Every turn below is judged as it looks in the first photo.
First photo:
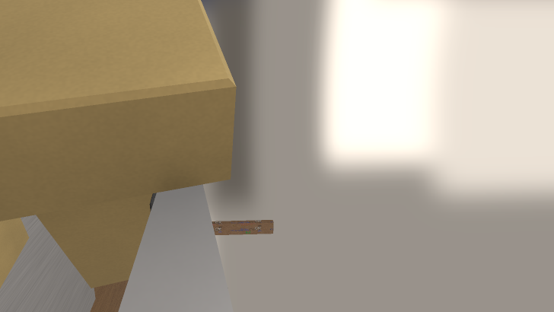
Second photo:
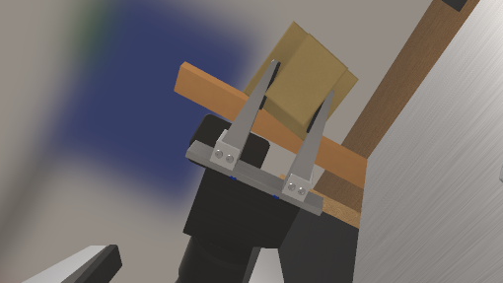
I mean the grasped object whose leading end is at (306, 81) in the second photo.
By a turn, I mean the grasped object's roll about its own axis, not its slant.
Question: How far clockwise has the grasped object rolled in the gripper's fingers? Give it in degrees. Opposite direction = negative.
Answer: -13
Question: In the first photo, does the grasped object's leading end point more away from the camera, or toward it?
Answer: away
